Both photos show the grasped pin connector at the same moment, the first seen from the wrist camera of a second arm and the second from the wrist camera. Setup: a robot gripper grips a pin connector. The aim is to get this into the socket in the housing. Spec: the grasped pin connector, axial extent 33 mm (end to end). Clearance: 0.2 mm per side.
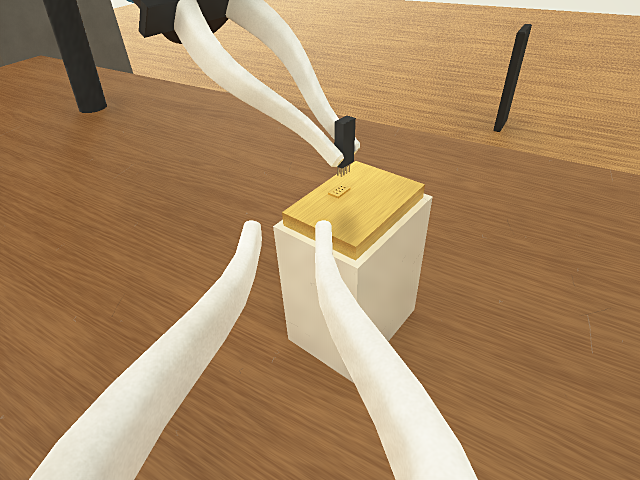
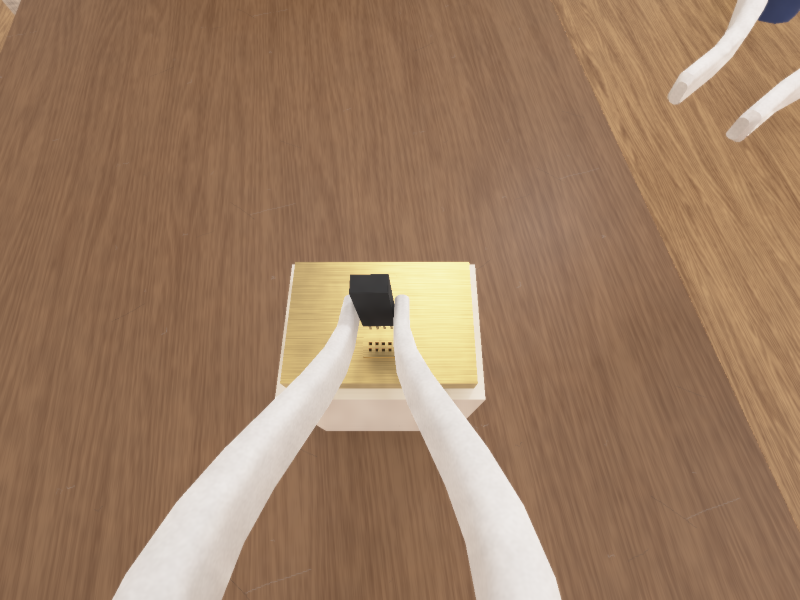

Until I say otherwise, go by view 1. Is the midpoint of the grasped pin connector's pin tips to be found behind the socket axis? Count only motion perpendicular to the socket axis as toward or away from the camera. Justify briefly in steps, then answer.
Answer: View 1: tip at (343, 173), socket at (339, 189)
View 2: tip at (381, 324), socket at (380, 346)
Let g be the gap along the axis, d the offset away from view 1's camera, and s the offset to the right in view 1
s ≈ 2.6 mm
In view 1 it looks 9.2 mm out along the axis: 0.84 g + 0.54 d = 9.2
In view 2 it looks 1.9 mm across the axis (right is positive): -0.91 d - 0.42 s = 1.9
Solving: g = 13.1 mm, d = -3.3 mm
So: No
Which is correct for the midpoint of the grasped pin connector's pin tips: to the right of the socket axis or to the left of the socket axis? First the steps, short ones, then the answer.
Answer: Tip at (343, 173), socket at (339, 189)
Gap along the axis ≈ 13.1 mm
Pushed straight in, it lands at (343, 192)
Its miss has a component of 4.2 px to the right
Scale that way ≈ 1.64 px/mm
Offset = 4.2 / 1.64 = 2.6 mm
So: Right
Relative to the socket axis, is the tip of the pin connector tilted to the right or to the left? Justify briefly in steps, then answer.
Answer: Tip at (343, 173)
30 mm back along its center line: (345, 124)
If it were straight, that would be at (343, 125)
The difference has a component of 1.5 px to the right
At about 1.84 px/mm, that's 1.5 / 1.84 = 0.8 mm
Its tail end leans asin(0.8 / 30) = 2° that way, so its tip points to the left
So: Left
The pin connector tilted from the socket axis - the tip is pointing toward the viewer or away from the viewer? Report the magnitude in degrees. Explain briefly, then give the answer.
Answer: If it were straight, the pin connector would be seen about 60° from end-on
It's seen about 62° from end-on
Its tail end leans 62 - 60 = 2° away from the viewer, so its tip points toward the viewer
So: Toward, 2°
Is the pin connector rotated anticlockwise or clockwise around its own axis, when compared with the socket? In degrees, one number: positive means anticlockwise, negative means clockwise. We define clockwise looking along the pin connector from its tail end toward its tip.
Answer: 0
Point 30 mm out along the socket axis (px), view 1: (339, 144)
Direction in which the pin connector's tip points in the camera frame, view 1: [0.01, 0.80, 0.60]
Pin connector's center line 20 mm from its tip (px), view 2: (374, 302)
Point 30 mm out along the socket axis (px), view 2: (374, 317)
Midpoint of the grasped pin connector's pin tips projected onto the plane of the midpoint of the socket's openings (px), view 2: (383, 337)
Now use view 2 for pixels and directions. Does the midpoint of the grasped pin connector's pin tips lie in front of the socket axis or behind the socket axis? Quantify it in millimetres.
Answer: Behind, 3.7 mm
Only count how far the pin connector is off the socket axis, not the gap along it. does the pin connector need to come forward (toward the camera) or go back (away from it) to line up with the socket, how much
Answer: forward, 3.7 mm
